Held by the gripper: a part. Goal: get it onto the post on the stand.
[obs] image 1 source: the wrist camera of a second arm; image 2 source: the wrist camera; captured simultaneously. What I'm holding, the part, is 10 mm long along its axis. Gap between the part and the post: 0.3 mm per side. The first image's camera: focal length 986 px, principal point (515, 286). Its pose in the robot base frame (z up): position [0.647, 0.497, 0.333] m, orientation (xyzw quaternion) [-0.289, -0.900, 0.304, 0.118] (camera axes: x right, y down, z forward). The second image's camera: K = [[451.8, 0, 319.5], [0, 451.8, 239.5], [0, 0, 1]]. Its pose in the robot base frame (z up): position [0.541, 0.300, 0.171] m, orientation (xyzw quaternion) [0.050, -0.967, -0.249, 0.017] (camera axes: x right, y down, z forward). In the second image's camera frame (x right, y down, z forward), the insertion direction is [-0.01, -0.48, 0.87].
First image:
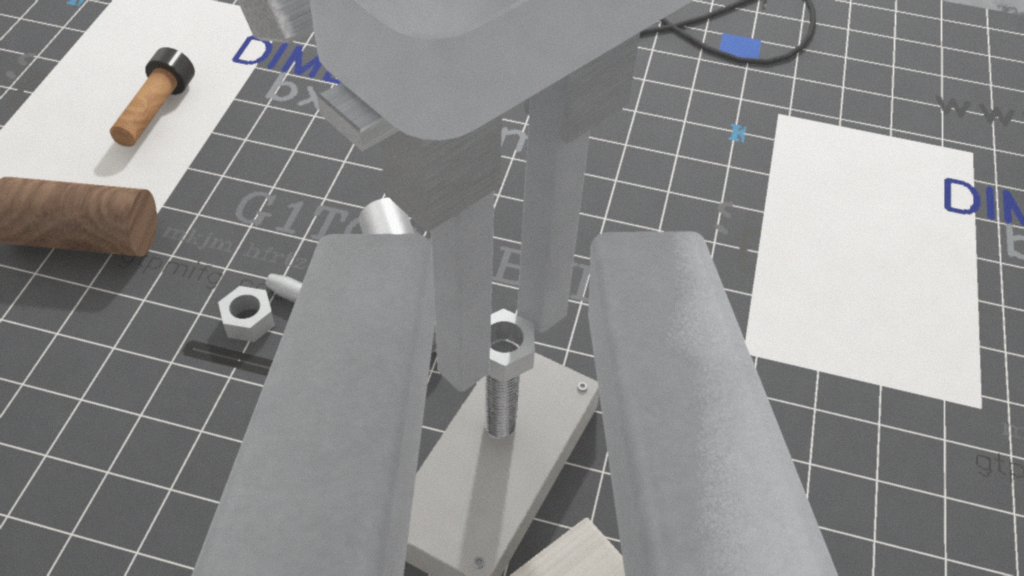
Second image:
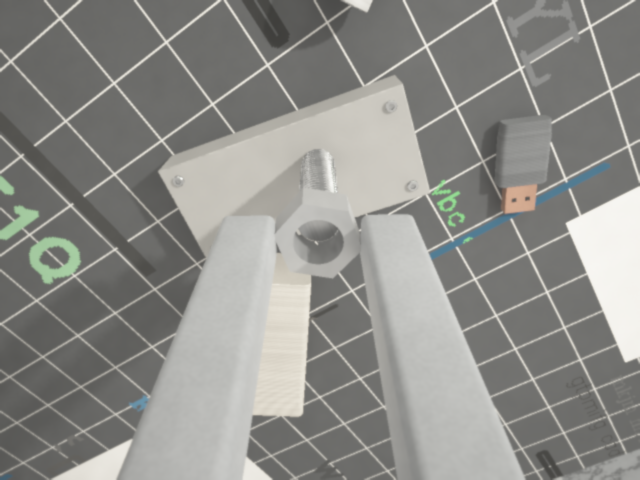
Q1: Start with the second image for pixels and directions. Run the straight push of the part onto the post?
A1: Yes. It's lined up and straight, so slide it straight on.

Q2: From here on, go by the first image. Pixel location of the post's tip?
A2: (503, 354)

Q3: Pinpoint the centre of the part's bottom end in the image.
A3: (503, 354)

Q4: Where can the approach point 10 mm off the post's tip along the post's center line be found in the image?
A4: (504, 337)

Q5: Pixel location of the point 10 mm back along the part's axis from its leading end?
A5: (504, 337)

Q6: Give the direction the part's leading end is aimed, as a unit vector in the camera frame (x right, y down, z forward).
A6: [-0.04, 0.61, 0.79]

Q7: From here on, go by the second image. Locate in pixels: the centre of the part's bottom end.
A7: (318, 223)

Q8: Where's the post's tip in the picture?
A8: (318, 223)

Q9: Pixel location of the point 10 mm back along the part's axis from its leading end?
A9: (318, 242)

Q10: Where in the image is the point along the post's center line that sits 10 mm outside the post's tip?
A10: (318, 241)

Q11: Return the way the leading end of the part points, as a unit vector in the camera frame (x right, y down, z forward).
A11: [-0.01, -0.49, 0.87]

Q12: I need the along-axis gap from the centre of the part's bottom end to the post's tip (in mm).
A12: 0.2

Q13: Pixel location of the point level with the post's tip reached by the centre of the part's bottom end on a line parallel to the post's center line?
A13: (318, 223)

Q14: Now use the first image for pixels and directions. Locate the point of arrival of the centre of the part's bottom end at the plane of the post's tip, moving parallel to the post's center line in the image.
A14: (503, 354)
